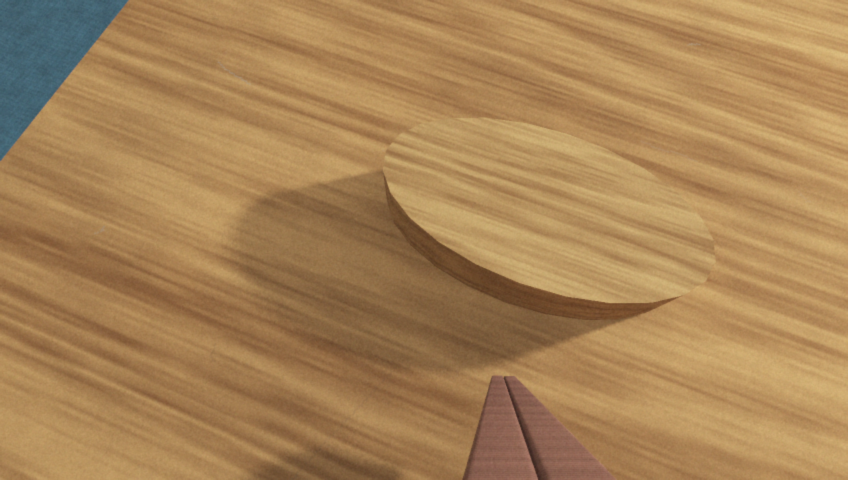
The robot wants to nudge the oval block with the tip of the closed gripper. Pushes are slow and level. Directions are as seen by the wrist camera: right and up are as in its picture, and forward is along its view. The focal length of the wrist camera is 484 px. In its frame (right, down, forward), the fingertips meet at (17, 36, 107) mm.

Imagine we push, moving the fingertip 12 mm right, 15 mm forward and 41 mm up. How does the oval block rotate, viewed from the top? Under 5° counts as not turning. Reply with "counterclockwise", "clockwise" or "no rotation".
no rotation

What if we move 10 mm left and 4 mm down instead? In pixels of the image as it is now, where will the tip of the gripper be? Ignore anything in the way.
(456, 421)

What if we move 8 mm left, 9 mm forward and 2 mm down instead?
(459, 398)
